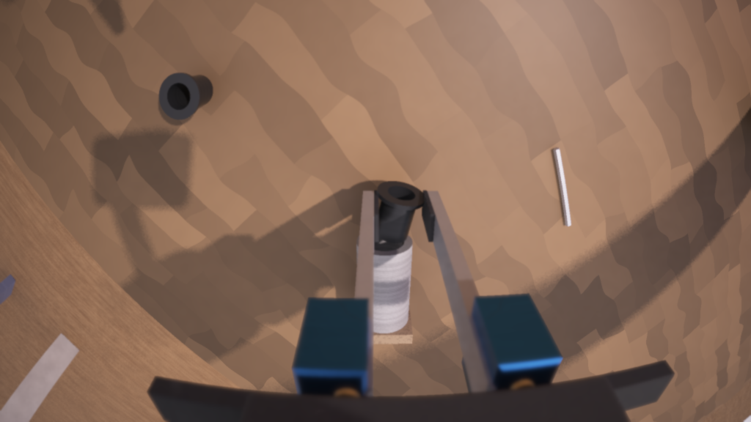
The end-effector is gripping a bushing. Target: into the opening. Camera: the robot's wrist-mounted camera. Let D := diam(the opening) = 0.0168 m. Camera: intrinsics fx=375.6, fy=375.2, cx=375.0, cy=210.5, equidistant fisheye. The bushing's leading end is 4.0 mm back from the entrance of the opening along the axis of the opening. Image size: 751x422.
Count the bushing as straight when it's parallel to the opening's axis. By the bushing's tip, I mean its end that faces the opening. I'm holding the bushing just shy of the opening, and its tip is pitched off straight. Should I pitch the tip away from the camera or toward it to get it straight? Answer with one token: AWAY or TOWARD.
TOWARD
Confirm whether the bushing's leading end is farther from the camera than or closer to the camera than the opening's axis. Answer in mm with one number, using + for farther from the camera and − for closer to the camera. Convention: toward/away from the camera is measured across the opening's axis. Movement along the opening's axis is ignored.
+1.6
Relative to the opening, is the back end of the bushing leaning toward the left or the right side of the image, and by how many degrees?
Toward the right side, 11 degrees
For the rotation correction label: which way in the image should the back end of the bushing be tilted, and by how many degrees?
Left, 11°
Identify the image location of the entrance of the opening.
(384, 241)
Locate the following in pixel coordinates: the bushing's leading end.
(391, 232)
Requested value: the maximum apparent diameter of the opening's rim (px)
34
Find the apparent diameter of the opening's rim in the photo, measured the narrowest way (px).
17
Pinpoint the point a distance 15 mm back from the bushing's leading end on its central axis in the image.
(397, 206)
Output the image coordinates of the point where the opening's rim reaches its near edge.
(384, 249)
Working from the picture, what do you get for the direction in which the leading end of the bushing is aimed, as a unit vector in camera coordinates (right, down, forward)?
[-0.19, 0.83, 0.52]
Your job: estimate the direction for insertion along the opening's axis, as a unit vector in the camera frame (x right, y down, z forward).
[0.00, 0.91, 0.41]
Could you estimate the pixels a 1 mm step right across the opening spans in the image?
2.1
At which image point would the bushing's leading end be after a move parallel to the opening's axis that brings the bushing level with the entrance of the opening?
(390, 239)
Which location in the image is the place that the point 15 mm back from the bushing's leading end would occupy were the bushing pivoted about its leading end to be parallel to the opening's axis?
(391, 204)
